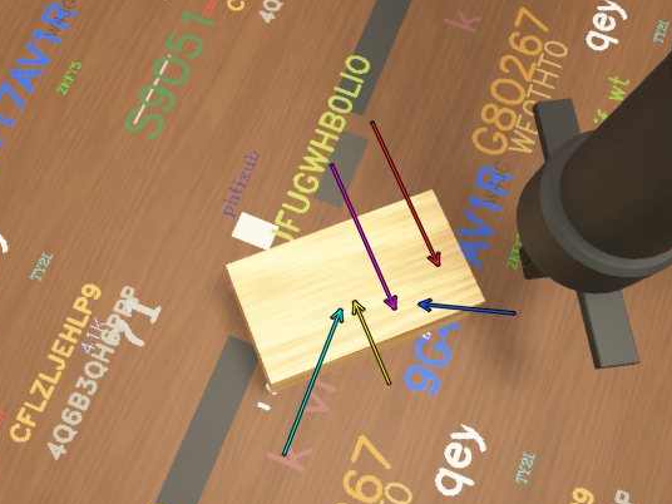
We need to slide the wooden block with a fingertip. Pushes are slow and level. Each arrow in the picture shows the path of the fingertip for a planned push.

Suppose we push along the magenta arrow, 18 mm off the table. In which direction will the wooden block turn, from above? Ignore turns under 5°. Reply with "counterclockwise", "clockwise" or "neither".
clockwise
